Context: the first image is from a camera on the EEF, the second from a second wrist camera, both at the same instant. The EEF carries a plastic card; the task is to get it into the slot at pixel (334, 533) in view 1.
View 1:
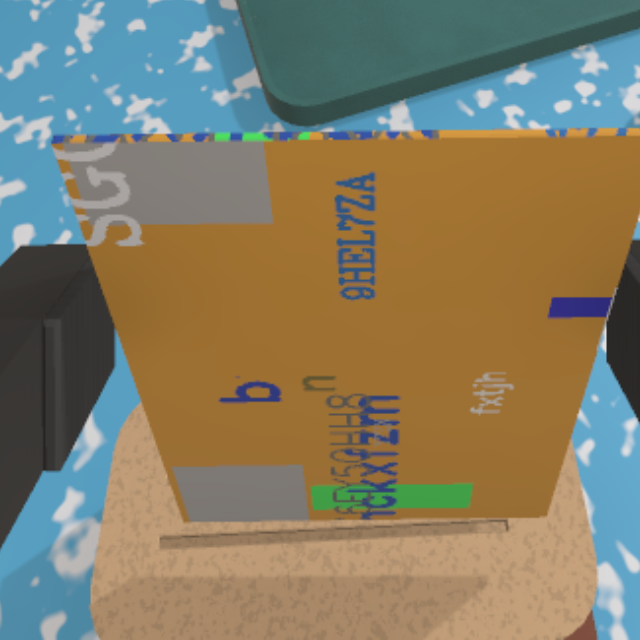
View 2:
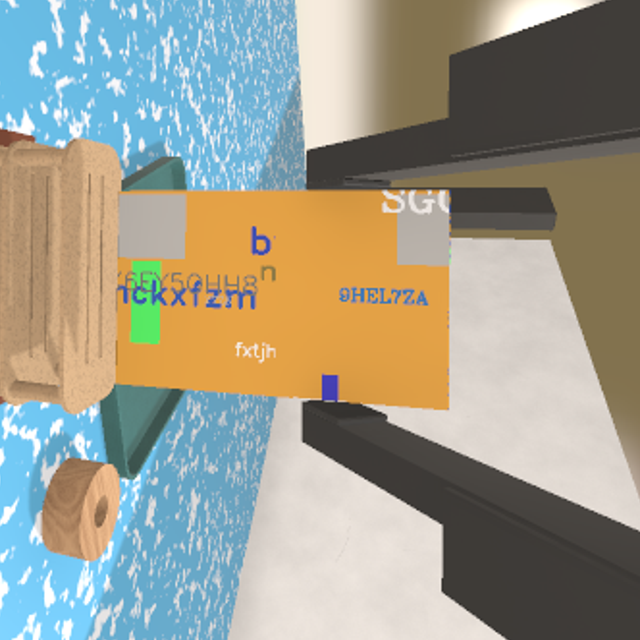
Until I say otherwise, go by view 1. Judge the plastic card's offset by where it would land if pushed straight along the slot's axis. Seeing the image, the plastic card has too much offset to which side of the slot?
The right
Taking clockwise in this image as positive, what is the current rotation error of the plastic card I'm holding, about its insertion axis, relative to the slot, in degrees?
+1.8°
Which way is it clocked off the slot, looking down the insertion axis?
Clockwise
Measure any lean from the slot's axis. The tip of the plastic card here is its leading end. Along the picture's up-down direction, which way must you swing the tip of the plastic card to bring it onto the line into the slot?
Upward
